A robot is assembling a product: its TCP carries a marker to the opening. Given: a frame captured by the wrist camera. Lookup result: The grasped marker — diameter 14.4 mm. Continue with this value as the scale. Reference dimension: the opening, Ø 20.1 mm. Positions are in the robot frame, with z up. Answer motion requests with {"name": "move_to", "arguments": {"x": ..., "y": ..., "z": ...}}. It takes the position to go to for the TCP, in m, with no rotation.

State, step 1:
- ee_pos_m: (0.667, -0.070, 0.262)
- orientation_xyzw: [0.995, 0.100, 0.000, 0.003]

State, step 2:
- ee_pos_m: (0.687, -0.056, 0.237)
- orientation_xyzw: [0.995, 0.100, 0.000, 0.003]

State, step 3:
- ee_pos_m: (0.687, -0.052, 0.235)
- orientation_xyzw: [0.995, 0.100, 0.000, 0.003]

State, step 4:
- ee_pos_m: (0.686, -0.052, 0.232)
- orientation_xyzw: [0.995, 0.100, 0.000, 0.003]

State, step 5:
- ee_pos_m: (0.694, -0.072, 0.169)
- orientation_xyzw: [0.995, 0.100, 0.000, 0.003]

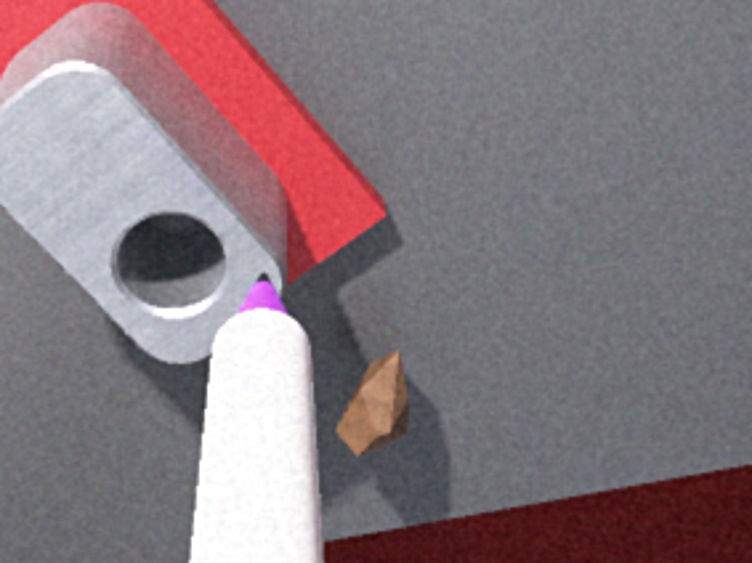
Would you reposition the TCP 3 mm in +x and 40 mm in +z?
{"name": "move_to", "arguments": {"x": 0.697, "y": -0.072, "z": 0.209}}
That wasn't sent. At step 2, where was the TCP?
(0.687, -0.056, 0.237)
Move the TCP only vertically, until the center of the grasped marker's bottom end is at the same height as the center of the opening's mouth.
{"name": "move_to", "arguments": {"x": 0.694, "y": -0.072, "z": 0.149}}
